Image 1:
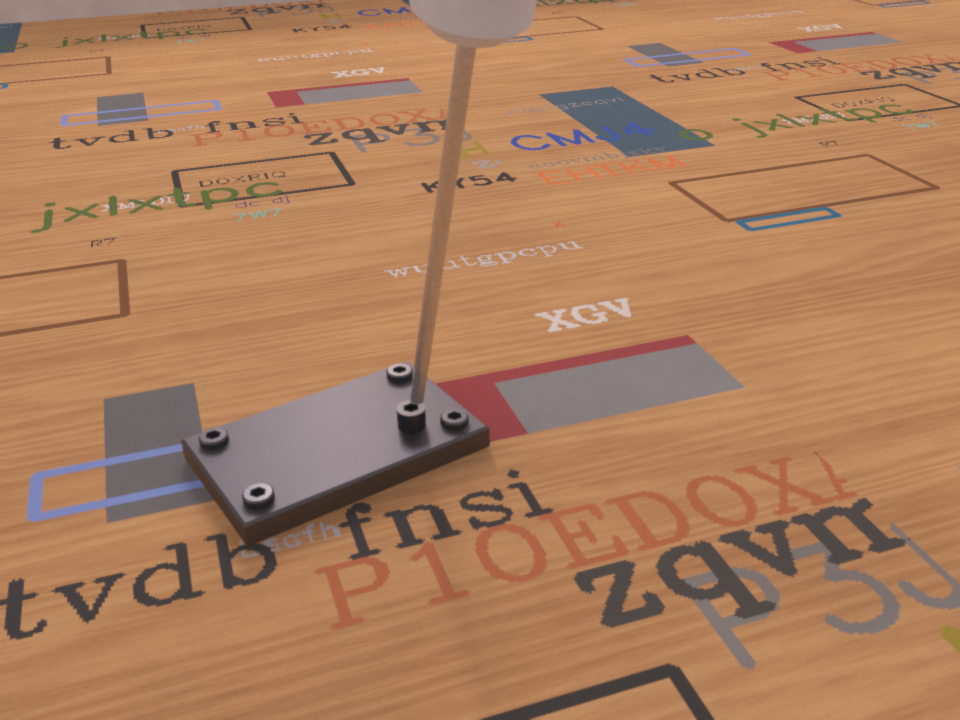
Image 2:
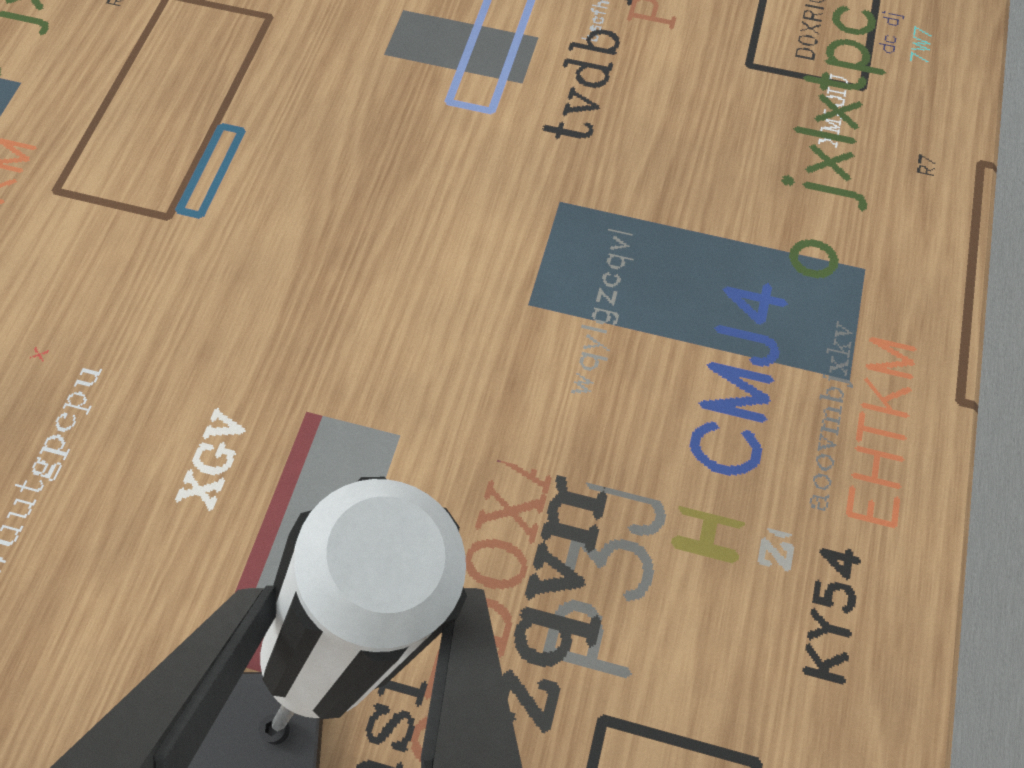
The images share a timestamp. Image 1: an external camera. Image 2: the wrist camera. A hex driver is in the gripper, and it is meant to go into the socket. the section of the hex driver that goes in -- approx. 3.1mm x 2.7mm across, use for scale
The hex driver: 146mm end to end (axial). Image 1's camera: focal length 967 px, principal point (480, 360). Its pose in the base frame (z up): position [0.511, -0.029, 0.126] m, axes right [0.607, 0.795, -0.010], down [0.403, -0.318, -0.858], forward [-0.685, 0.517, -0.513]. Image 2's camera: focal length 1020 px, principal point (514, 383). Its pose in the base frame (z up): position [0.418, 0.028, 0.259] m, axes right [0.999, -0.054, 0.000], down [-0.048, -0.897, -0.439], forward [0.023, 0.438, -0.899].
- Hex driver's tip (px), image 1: (416, 400)
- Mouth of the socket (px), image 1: (410, 407)
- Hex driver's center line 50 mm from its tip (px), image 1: (443, 208)
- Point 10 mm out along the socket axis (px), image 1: (408, 367)
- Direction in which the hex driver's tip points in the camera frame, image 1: [-0.14, 0.70, 0.70]
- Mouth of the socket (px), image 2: (272, 728)
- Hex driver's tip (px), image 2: (278, 724)
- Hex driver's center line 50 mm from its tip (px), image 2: (299, 691)
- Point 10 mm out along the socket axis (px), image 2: (262, 722)
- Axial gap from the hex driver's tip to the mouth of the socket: 2.8 mm
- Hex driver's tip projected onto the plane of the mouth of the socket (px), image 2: (280, 726)
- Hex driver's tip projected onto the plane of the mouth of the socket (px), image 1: (417, 411)
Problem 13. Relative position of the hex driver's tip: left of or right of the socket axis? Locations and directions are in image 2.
Right
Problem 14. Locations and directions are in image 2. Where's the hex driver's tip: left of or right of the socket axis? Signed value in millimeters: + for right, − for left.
1.9
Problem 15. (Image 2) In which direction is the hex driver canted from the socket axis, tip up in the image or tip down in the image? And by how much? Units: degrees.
Up, 1 deg
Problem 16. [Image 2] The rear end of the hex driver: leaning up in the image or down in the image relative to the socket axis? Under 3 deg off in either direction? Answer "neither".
neither
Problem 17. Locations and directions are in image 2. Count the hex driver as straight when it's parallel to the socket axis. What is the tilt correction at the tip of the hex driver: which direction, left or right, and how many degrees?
Right, 16°
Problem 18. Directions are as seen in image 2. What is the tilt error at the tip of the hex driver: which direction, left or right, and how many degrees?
Left, 16°
